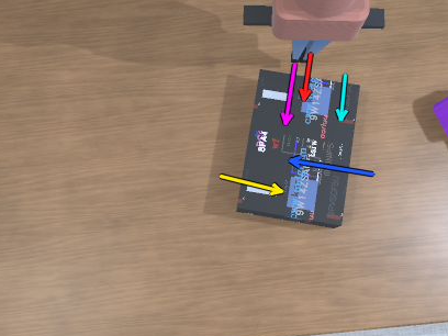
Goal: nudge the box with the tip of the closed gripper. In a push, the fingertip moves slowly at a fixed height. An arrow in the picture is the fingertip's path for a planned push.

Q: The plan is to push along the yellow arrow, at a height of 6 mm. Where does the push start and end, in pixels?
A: From (221, 176) to (281, 191)

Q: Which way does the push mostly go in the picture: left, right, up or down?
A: right

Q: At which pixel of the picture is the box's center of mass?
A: (297, 149)

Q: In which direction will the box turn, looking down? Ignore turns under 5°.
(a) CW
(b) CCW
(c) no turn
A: b
